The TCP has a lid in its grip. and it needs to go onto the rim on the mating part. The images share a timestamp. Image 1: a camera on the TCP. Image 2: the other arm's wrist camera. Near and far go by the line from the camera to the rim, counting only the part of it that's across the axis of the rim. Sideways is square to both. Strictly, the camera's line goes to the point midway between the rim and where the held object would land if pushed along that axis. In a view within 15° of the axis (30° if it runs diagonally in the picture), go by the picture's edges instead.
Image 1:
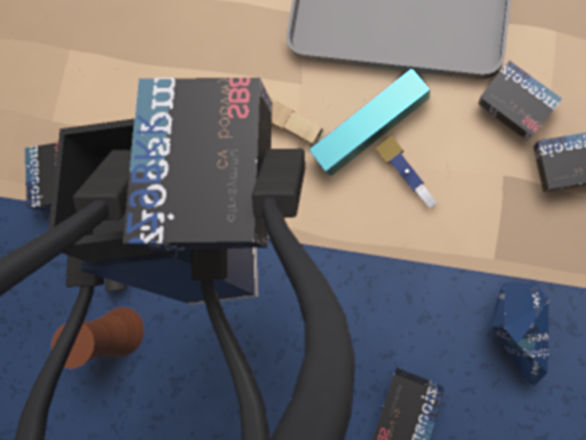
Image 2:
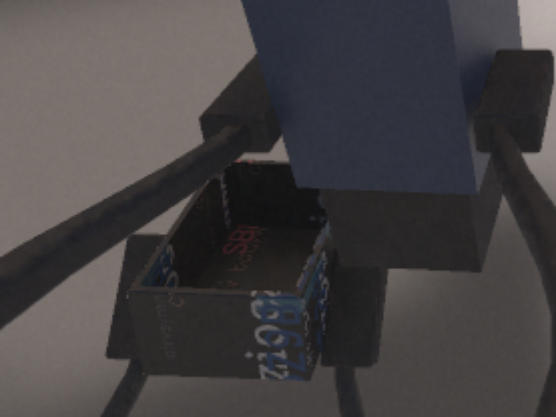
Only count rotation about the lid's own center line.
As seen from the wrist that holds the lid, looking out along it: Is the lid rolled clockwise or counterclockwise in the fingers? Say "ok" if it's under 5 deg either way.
ok
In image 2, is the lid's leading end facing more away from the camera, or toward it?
Toward
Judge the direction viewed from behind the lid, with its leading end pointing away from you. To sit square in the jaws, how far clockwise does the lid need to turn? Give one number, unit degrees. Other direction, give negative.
0
